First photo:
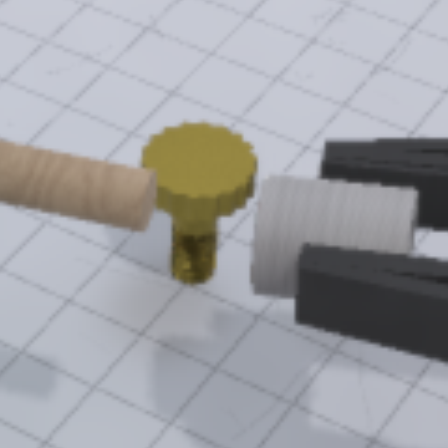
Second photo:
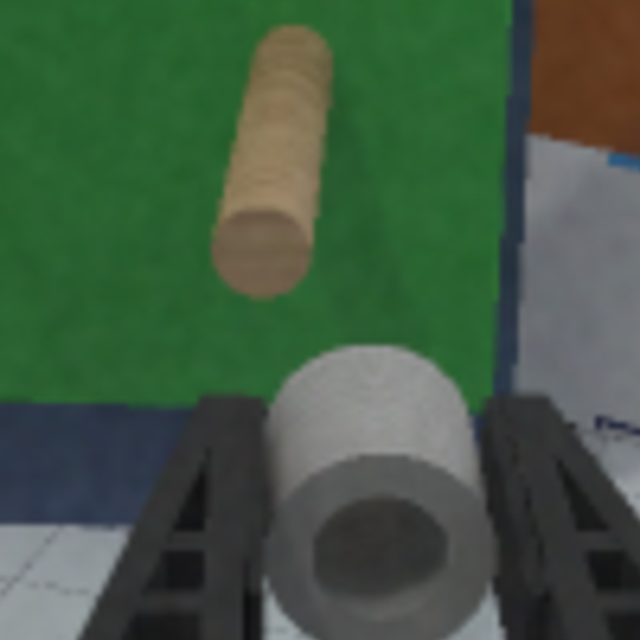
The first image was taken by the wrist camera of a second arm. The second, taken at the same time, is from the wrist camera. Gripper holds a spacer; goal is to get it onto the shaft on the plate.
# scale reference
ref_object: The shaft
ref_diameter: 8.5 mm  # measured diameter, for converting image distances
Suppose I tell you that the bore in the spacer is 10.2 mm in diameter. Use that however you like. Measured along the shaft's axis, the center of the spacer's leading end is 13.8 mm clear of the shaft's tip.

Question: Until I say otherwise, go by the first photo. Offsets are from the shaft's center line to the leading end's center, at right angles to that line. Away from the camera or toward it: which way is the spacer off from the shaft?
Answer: away
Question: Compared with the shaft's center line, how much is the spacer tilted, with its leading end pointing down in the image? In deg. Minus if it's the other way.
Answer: 5
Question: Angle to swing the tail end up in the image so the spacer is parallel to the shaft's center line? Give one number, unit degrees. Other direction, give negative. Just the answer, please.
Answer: -5
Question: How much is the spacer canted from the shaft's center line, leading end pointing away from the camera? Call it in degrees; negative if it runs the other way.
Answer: -1
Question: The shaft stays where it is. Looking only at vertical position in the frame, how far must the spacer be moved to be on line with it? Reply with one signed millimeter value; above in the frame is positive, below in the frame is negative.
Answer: +1 mm
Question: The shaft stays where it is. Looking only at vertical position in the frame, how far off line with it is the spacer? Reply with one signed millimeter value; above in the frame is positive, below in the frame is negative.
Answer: -1 mm
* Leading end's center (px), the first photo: [260, 234]
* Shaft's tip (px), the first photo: [149, 202]
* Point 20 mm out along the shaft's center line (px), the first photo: [294, 232]
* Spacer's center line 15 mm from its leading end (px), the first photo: [368, 246]
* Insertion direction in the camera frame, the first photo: [-0.96, -0.20, 0.21]
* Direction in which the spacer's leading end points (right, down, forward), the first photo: [-0.97, -0.12, 0.20]
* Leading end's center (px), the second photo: [367, 439]
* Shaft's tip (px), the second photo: [261, 252]
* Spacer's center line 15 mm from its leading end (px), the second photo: [376, 522]
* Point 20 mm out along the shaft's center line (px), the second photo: [244, 354]
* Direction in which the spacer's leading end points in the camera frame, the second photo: [0.00, -0.40, 0.92]
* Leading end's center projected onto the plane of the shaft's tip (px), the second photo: [371, 365]
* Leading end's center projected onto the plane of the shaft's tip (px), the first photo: [165, 214]
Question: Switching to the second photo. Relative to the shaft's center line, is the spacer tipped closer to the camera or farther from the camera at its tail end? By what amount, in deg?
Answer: 4° closer
